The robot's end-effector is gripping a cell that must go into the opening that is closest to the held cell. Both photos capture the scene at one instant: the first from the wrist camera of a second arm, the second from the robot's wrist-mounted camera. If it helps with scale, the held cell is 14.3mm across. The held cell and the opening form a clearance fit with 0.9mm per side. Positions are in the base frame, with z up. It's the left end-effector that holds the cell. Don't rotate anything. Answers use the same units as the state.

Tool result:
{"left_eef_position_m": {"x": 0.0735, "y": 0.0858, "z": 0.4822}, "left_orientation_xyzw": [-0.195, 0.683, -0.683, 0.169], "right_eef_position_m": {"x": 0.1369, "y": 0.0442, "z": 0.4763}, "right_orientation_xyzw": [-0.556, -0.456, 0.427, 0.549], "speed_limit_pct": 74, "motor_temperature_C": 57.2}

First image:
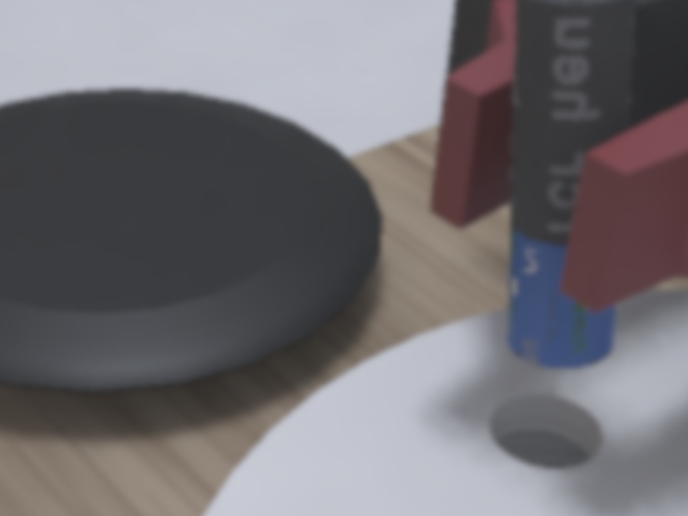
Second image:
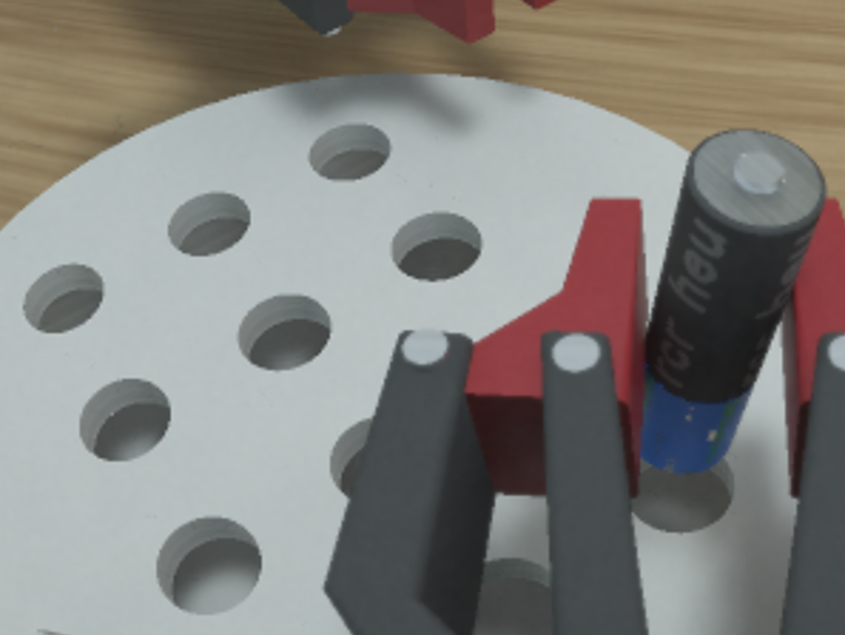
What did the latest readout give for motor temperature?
57.2 C

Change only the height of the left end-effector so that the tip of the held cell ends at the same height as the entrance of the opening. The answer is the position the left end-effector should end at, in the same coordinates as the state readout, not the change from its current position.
{"x": 0.0735, "y": 0.0858, "z": 0.4667}
